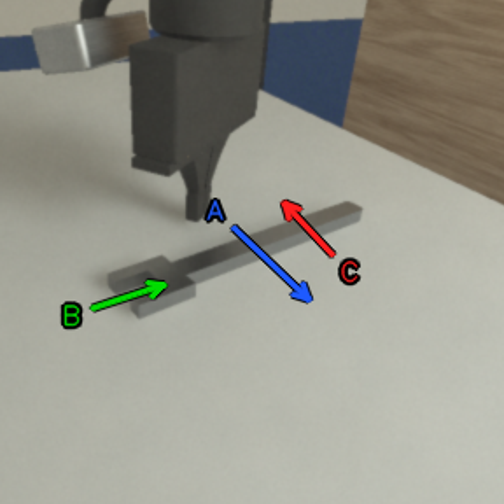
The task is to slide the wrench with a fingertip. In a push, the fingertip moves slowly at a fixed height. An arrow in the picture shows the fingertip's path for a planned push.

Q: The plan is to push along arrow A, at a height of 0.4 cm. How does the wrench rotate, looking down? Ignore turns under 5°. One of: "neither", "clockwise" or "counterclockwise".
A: clockwise
